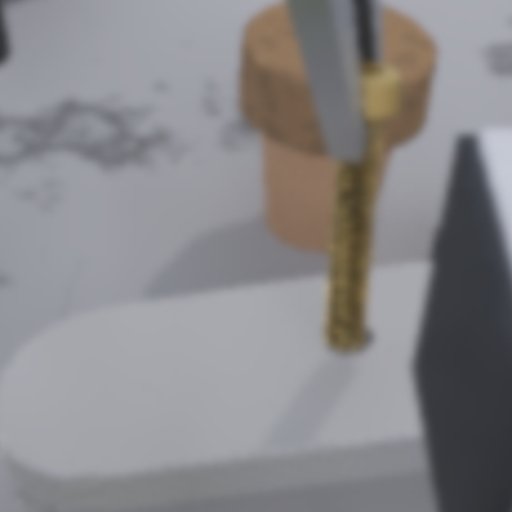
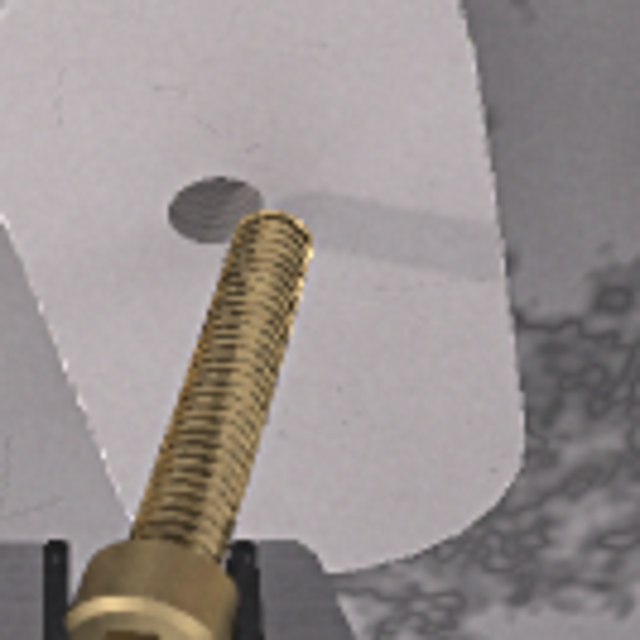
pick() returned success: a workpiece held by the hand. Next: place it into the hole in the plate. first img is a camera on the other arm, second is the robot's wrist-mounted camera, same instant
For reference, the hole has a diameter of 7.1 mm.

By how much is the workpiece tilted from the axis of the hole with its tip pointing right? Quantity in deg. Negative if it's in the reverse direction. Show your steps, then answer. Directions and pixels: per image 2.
Tip at (274, 239)
30 mm back along its center line: (177, 543)
If it were straight, that would be at (311, 596)
The difference has a component of 128.1 px left
At about 16.74 px/mm, that's 128.1 / 16.74 = 7.7 mm
Its back end leans asin(7.7 / 30) = 15° that way, so its tip points right
Answer: +15
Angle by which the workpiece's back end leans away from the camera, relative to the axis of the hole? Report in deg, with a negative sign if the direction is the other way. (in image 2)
-10
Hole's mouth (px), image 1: (348, 338)
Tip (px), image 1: (343, 341)
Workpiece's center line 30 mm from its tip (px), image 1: (359, 136)
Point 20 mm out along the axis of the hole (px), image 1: (332, 226)
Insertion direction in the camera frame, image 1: [0.19, 0.81, 0.55]
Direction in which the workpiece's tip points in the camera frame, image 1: [-0.02, 0.93, 0.35]
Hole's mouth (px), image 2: (216, 211)
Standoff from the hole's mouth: 3.0 mm
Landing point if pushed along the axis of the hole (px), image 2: (270, 209)
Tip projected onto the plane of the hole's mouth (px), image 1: (346, 357)
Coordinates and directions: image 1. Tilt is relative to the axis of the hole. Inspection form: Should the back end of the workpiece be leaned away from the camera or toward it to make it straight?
The back end should be leaned 14° toward the camera.
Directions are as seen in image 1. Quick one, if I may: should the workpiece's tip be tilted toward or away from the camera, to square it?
Away
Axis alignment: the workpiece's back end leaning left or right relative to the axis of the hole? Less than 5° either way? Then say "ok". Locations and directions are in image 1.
Right
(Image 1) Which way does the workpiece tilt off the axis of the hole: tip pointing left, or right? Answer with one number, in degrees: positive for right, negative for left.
-12
